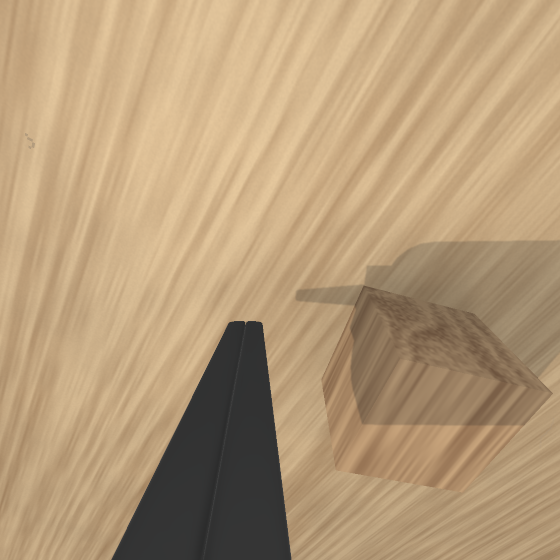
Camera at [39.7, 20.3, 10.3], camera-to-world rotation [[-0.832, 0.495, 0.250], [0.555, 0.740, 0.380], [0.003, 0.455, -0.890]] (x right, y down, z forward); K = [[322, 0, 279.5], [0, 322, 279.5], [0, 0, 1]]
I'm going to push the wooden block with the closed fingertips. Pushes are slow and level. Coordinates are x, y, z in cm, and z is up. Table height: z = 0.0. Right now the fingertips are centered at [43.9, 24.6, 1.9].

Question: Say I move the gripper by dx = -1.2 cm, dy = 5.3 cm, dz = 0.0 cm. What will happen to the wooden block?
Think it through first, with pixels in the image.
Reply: The push goes from [246, 326] to [359, 410].
In the image, it goes mostly right.
The center of mass is at [411, 385].
The push's line passes below the center of mass.
Pushing right, below the center of mass, turns it counterclockwise.
Answer: It slides, and turns counterclockwise by about 30° (seen from above).
